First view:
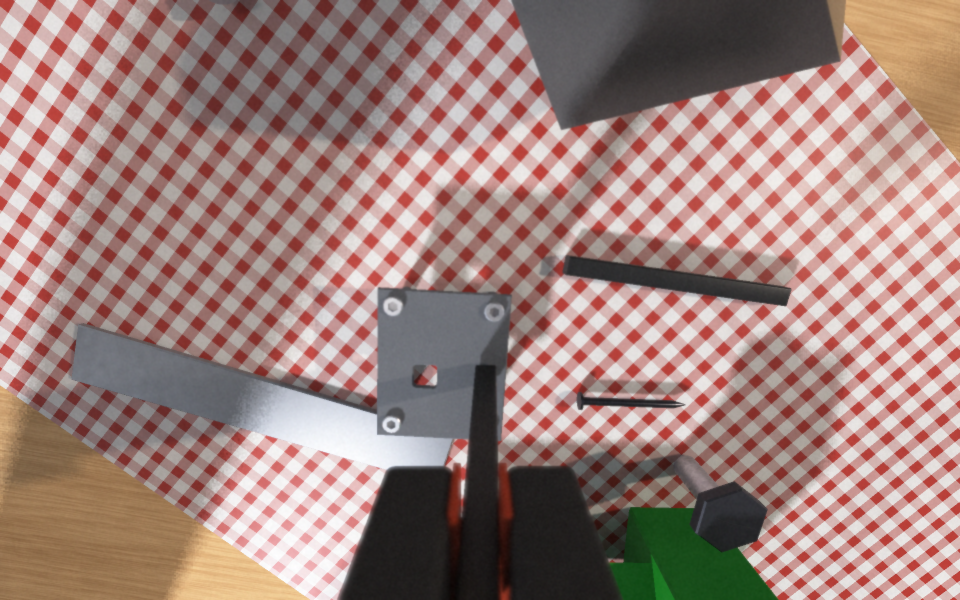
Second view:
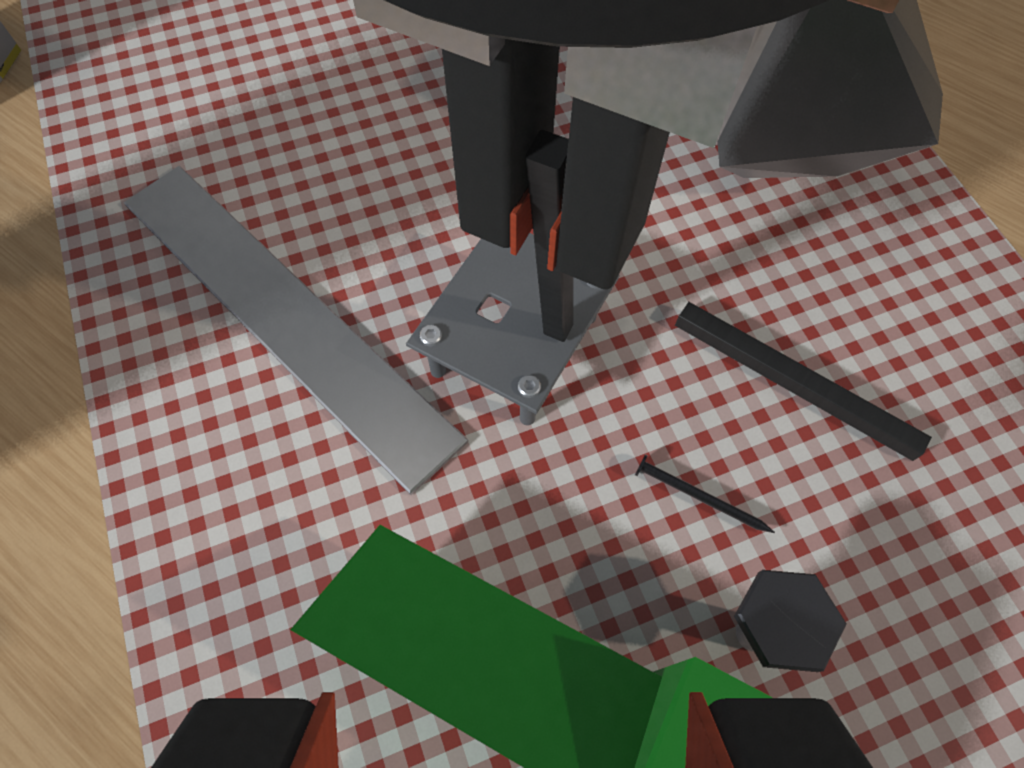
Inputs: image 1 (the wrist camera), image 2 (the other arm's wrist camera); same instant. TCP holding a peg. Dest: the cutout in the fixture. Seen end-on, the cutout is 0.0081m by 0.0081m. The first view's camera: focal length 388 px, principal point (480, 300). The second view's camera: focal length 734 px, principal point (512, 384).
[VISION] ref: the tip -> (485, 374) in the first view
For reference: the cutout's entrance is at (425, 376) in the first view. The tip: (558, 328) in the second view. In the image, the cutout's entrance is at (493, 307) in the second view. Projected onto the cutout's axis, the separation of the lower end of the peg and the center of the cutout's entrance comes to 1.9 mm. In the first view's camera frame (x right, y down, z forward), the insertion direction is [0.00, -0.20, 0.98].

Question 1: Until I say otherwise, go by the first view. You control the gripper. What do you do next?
Tilt the peg's tail end 7 deg toward the viewer, pivoting on its tip. Twist it 3 deg clockwise, as seen from its tail end. Move the peg 20 mm to the left and 5 mm away from the viewer. Then guide it straight in.
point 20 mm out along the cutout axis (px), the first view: (415, 403)
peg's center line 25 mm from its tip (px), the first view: (484, 419)
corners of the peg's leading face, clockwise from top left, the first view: (475, 364), (496, 365), (496, 383), (475, 383)
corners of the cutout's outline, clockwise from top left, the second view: (488, 292), (511, 303), (498, 323), (475, 312)
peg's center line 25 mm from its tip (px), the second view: (556, 289)
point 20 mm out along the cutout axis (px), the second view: (491, 270)
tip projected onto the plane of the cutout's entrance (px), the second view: (558, 331)
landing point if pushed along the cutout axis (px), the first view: (485, 372)
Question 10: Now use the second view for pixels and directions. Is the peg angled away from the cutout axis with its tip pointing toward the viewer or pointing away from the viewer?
away
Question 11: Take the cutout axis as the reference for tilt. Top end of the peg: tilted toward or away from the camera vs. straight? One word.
toward
